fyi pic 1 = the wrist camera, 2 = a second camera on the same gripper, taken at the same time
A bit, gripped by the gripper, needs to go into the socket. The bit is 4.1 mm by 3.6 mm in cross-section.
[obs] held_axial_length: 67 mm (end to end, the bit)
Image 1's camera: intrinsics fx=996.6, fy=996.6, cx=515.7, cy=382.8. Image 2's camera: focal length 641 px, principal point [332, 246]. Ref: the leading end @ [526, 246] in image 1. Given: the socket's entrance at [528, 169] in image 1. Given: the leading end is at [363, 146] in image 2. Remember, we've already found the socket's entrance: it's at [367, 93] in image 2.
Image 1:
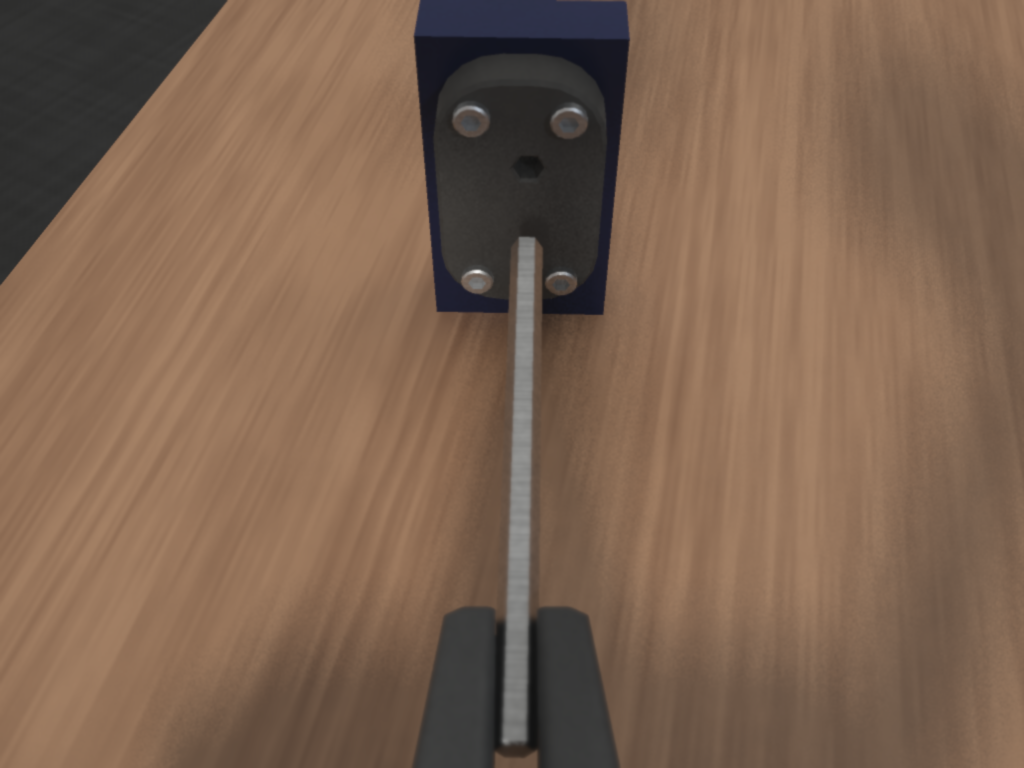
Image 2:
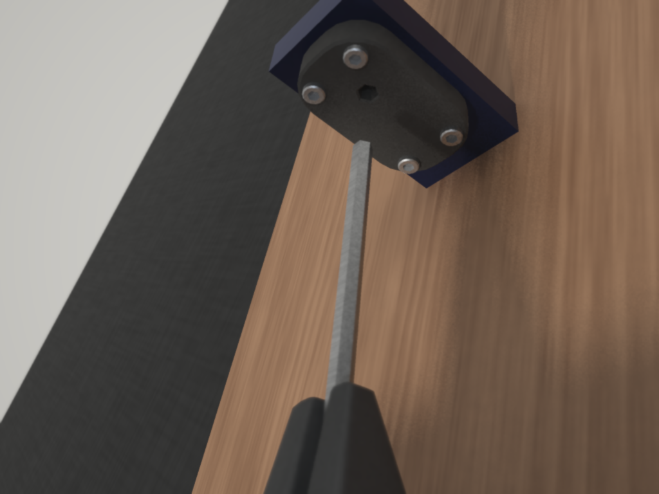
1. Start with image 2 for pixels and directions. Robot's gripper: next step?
It's lined up and straight, so guide it straight in.
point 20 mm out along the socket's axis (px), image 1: [525, 264]
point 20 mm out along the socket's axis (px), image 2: [361, 159]
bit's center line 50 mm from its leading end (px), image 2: [341, 373]
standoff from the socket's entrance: 16.4 mm
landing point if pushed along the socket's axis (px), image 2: [368, 93]
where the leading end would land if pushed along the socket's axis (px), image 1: [529, 169]
